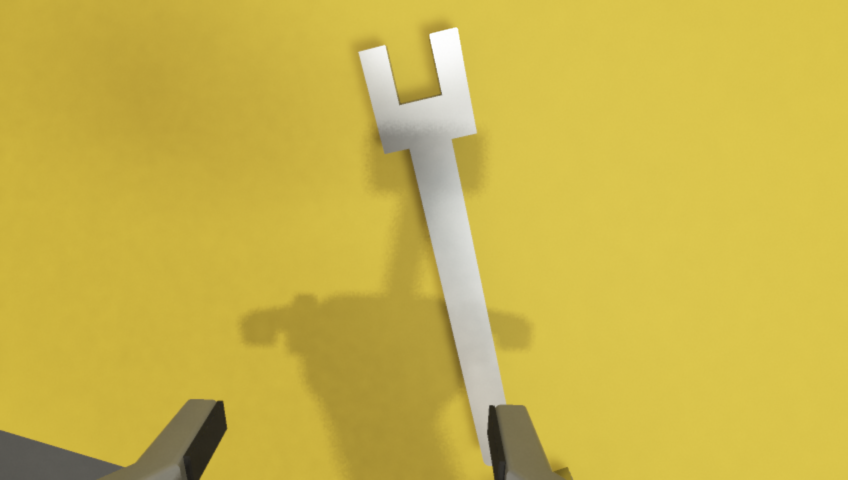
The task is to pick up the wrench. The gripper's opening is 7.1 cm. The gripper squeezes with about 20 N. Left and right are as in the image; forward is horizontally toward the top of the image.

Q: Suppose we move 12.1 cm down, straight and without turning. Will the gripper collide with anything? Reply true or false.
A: false

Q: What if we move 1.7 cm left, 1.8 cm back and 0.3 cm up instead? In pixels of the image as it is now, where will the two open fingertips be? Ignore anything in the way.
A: (169, 473) and (424, 478)

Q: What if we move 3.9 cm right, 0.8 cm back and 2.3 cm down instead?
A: (379, 387) and (603, 391)

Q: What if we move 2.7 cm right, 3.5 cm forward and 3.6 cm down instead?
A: (341, 247) and (566, 250)

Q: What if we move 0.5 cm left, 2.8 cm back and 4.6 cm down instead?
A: (269, 394) and (458, 397)

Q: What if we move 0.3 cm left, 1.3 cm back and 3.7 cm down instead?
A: (263, 374) and (466, 377)

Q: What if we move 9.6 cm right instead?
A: (581, 416) and (845, 420)
